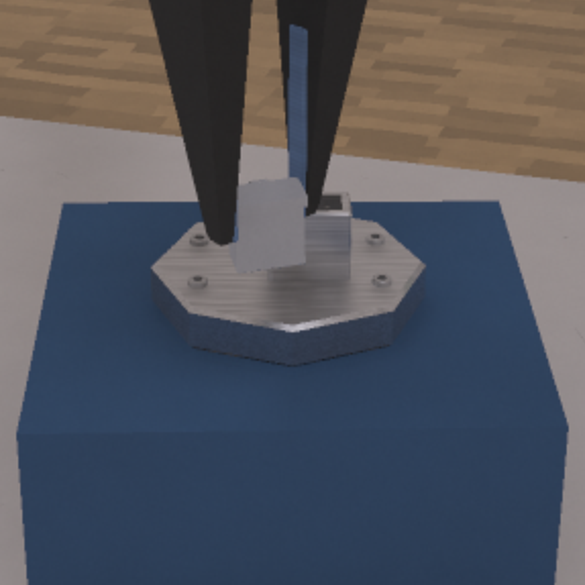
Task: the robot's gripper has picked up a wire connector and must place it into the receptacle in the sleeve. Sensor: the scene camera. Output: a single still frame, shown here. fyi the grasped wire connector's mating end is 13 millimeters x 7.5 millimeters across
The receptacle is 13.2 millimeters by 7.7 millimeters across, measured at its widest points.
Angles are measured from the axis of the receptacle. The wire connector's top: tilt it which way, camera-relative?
Away from the camera.

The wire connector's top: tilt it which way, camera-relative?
Away from the camera.

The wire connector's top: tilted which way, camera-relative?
Toward the camera.

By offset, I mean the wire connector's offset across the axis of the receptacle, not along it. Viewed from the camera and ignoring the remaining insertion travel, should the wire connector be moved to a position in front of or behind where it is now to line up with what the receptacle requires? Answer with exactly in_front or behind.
behind

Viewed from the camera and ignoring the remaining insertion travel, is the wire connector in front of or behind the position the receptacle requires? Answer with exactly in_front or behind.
in_front

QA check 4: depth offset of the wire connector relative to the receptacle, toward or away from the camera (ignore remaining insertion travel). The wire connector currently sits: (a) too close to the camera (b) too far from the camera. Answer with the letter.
a

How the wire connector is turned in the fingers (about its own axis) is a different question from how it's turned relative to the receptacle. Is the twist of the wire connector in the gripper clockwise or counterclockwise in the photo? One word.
clockwise

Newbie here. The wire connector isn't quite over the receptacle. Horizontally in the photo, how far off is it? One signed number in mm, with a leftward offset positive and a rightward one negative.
+8.2 mm

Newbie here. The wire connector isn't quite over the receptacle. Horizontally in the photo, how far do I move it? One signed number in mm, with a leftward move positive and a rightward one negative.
-8.2 mm

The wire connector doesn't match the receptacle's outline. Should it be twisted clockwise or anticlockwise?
clockwise

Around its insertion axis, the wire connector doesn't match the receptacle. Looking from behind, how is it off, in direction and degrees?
Counter-clockwise by 12°
